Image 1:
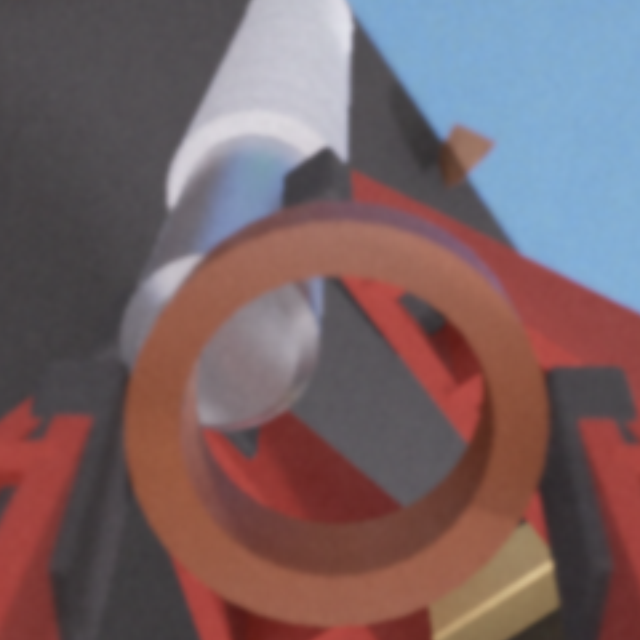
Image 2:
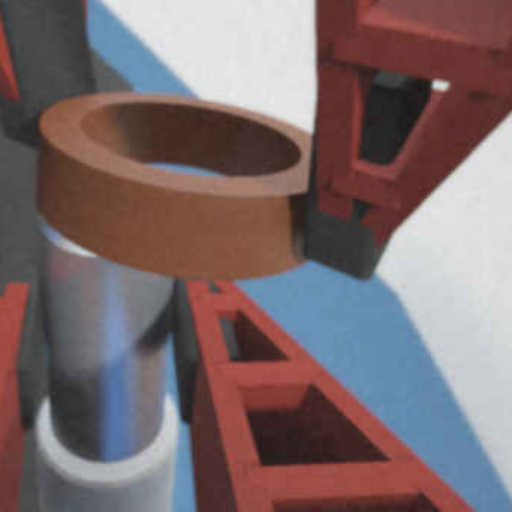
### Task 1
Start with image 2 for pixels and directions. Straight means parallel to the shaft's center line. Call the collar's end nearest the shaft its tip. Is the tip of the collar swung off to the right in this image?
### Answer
No.

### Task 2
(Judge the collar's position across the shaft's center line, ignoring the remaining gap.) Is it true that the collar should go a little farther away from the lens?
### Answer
Yes

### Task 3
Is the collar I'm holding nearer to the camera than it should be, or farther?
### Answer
It's nearer than it should be.

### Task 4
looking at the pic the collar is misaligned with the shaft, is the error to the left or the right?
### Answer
to the right

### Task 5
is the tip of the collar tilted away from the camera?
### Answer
no

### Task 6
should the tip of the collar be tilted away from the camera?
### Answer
yes
